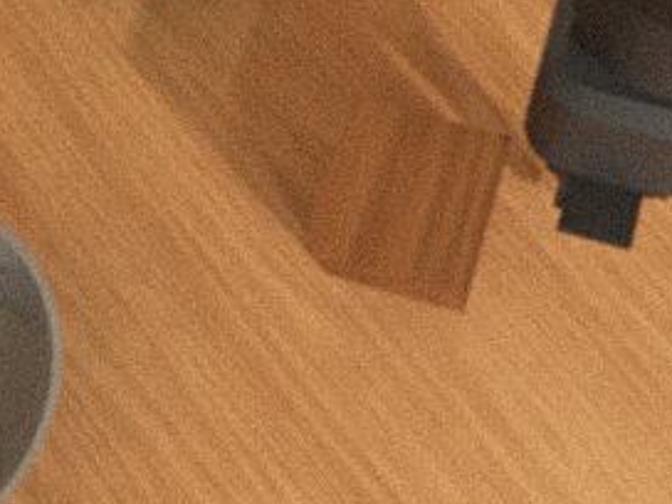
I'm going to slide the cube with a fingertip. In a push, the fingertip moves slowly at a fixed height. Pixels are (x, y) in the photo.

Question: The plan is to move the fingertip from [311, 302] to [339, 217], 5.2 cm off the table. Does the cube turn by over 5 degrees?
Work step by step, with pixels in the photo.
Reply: In the photo, it goes mostly up.
The center of mass is at [412, 211]. Projected to the push's height, it's at [410, 198].
The push's line passes left of the center of mass.
Pushing up, left of the center of mass, turns it clockwise.
Answer: Yes.
